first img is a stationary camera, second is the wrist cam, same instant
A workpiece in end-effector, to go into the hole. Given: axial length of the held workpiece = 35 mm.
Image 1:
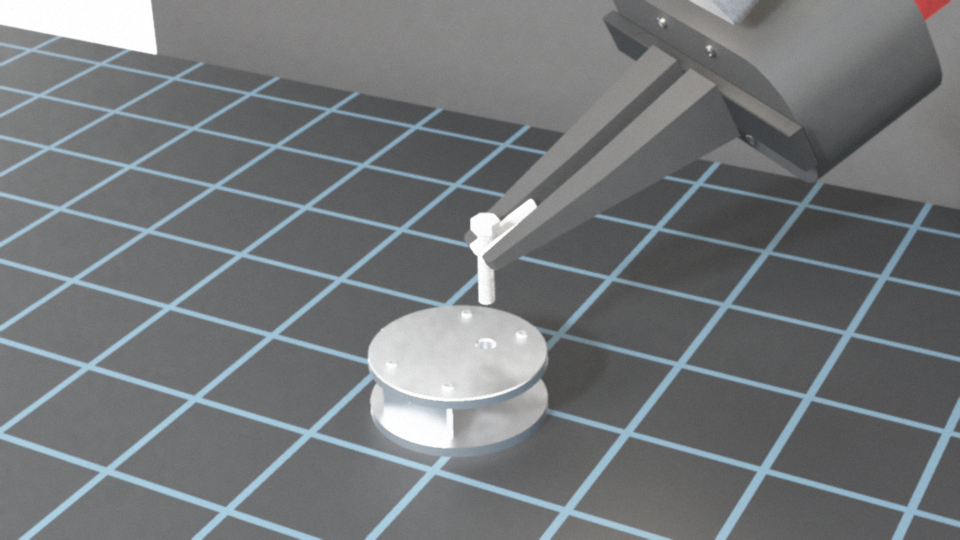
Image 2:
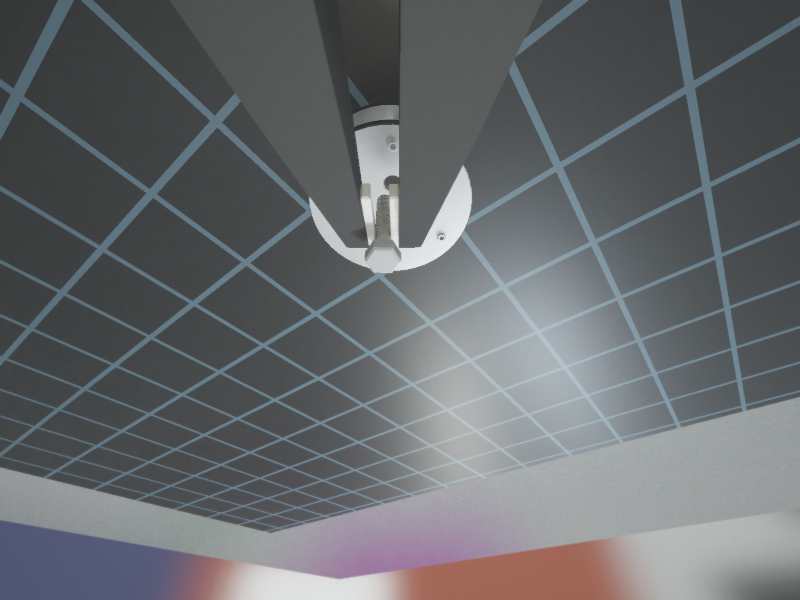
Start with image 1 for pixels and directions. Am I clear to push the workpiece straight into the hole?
Not yet. Move the workpiece 0.8 mm left and 3.2 mm toward the camera. Then slide it straight in.
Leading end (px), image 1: [486, 300]
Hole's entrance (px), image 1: [485, 344]
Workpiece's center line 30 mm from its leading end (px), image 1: [485, 229]
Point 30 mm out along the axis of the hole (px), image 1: [484, 274]
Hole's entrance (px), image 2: [392, 184]
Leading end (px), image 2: [385, 201]
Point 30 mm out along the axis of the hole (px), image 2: [392, 226]
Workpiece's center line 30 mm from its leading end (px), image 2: [383, 252]
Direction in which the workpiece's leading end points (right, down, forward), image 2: [-0.01, -0.70, 0.71]
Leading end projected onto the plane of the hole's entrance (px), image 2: [385, 179]
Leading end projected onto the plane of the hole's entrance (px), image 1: [487, 339]
